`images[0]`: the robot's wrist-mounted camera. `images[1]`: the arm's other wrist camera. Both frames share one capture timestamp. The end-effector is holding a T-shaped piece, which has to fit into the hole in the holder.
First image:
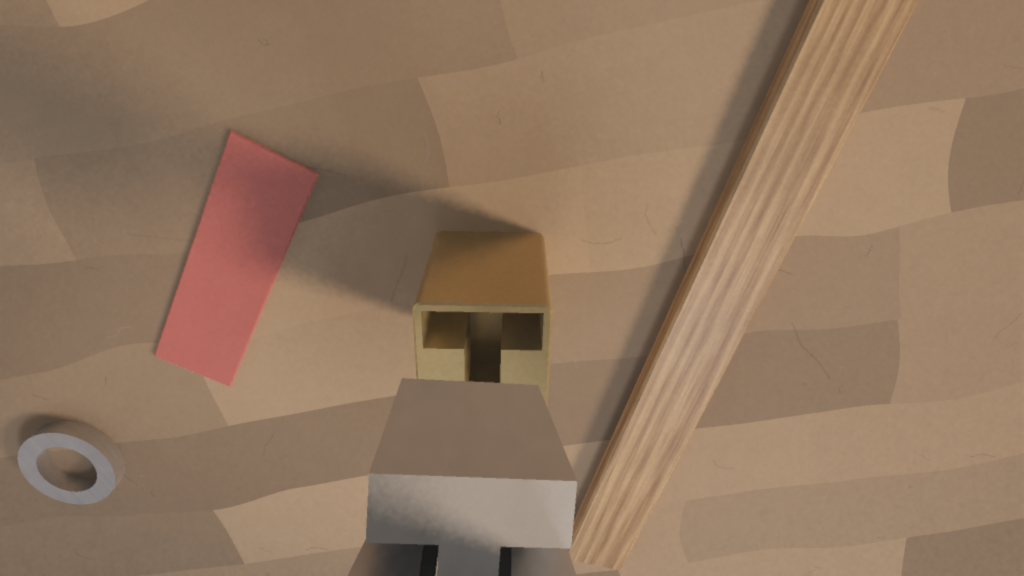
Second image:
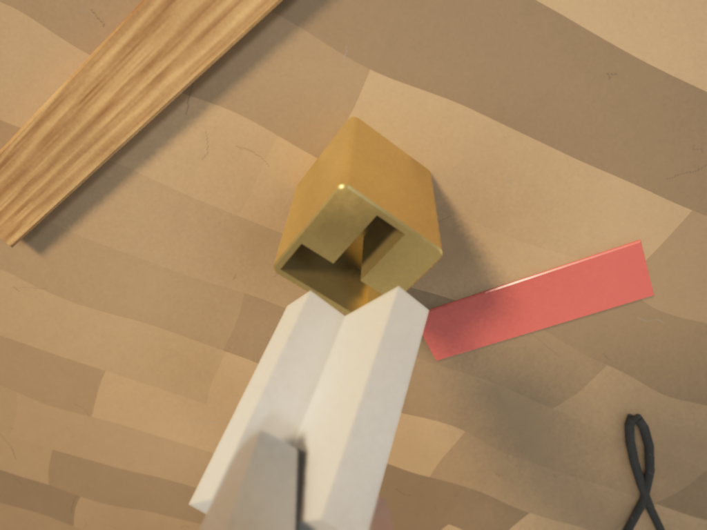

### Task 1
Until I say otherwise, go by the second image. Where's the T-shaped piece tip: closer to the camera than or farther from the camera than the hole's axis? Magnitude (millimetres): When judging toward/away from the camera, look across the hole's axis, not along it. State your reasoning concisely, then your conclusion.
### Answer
The second image: tip at (370, 320), hole at (356, 262)
The first image: tip at (466, 446), hole at (482, 363)
Let g be the gap along the axis, d the offset away from the second image's camera, and s the offset to the right in the second image
s ≈ 3.2 mm
In the second image it looks 9.3 mm out along the axis: 0.57 g + 0.82 d - 0.02 s = 9.3
In the first image it looks 13.1 mm out along the axis: 0.55 g - 0.65 d + 0.52 s = 13.1
Solving: g = 18.8 mm, d = -1.7 mm
So: 1.7 mm closer
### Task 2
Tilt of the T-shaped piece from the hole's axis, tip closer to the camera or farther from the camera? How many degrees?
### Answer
13° closer
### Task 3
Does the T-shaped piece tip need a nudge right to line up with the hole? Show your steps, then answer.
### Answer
Tip at (370, 320), hole at (356, 262)
Gap along the axis ≈ 18.8 mm
Pushed straight in, it lands at (373, 256)
Its miss has a component of 16.6 px right
Scale that way ≈ 5.2 px/mm
Offset = 16.6 / 5.2 = 3.2 mm
So: no
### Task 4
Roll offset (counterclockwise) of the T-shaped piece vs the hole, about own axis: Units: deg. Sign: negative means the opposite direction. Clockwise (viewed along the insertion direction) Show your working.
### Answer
Across its tip, its midline runs from (321, 283) to (417, 355)
Matched to the hole, that would run from (318, 285) to (420, 354)
So it's rolled about 4° clockwise
So: -4
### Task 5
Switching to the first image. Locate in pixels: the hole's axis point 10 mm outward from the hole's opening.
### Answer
(479, 396)
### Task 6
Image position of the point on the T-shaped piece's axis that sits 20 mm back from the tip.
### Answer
(466, 507)
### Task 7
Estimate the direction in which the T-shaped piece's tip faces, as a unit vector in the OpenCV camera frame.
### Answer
[-0.08, -0.14, 0.99]
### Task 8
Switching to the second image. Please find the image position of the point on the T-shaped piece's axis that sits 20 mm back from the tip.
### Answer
(331, 431)
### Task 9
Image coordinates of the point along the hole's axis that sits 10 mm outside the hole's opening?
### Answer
(353, 294)
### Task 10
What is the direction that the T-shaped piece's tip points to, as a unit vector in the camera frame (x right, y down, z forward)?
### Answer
[0.30, -0.70, 0.65]
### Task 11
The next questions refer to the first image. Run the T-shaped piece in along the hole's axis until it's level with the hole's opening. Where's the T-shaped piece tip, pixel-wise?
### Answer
(473, 378)
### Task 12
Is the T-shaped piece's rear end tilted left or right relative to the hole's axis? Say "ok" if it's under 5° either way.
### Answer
ok
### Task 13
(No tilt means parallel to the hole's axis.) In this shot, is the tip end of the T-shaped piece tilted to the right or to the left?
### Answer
It's tilted to the left.
